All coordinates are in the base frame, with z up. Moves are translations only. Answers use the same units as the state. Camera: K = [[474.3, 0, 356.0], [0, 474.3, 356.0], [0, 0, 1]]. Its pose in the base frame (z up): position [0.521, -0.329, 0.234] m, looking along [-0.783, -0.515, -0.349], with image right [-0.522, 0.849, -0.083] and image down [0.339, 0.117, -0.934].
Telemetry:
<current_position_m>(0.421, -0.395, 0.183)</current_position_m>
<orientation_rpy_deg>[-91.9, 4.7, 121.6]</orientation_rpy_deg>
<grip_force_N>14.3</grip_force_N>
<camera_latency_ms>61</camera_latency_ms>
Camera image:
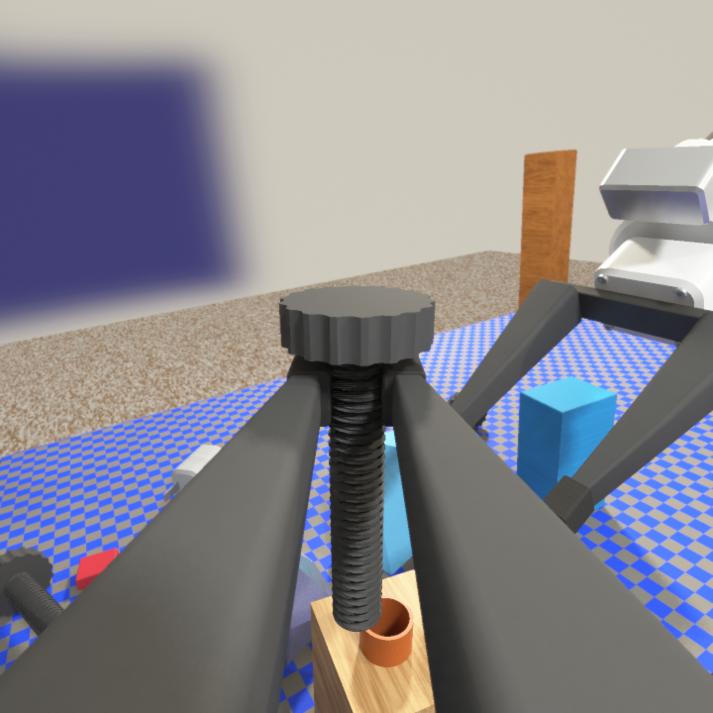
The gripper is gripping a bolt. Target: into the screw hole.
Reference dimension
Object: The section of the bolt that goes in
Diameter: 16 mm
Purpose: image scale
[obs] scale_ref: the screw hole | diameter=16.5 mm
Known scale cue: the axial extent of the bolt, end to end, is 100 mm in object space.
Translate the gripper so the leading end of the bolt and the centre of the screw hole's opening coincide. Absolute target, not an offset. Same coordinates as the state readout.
(0.404, -0.395, 0.163)
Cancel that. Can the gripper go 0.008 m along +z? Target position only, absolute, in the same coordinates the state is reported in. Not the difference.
(0.421, -0.395, 0.191)
